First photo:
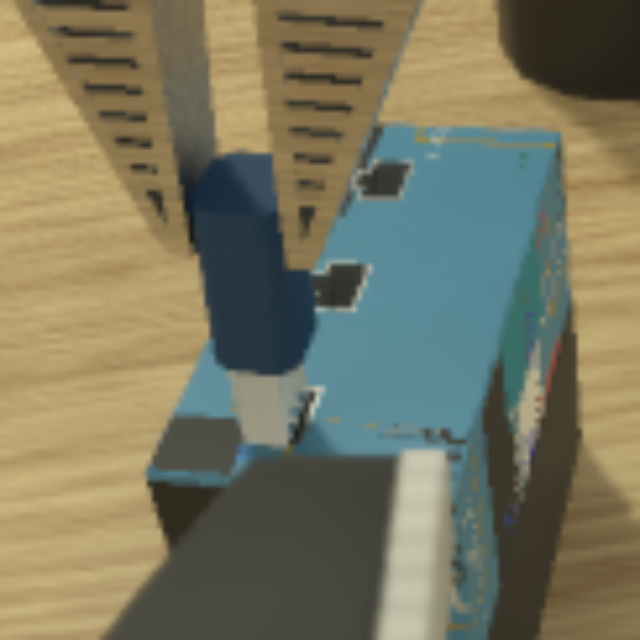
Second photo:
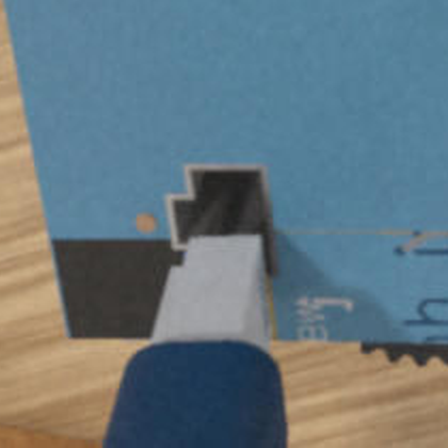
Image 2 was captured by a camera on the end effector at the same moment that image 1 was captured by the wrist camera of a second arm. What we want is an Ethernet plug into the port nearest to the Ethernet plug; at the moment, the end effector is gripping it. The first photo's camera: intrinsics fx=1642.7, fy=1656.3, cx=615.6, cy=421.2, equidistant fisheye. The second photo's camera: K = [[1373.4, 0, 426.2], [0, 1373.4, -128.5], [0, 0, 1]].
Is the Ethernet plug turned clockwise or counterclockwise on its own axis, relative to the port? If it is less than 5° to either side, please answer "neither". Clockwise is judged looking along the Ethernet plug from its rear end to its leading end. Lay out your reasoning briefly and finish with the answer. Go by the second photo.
Across its leading end, its midline runs from (186, 285) to (278, 282)
Matched to the port, that would run from (186, 286) to (278, 282)
So it's rolled about 0°
=> neither
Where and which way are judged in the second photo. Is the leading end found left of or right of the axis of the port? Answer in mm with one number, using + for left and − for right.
-1.9
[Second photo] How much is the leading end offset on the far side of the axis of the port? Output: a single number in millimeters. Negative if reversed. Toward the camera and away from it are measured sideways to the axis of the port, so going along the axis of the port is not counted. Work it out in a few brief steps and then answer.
The second photo: leading end at (232, 284), port at (232, 221)
The first photo: leading end at (276, 419), port at (287, 413)
Let g be the gap along the axis, d the offset away from the second photo's camera, and s the offset to the right in the second photo
s ≈ 1.9 mm
In the second photo it looks 5.5 mm out along the axis: 0.62 g + 0.78 d - 0.01 s = 5.5
In the first photo it looks -0.5 mm out along the axis: 0.76 g - 0.46 d - 0.46 s = -0.5
Solving: g = 3.2 mm, d = 4.5 mm
=> 4.5
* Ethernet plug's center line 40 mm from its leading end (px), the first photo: (247, 200)
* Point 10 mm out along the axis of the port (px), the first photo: (277, 362)
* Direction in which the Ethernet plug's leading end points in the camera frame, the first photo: [-0.04, 0.72, 0.69]
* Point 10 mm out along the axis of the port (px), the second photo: (208, 290)
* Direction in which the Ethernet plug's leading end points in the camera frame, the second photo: [0.01, -0.39, 0.92]
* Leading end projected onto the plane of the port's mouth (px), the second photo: (238, 263)
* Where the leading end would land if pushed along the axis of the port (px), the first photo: (279, 434)
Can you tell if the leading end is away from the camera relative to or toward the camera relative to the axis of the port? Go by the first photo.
Toward
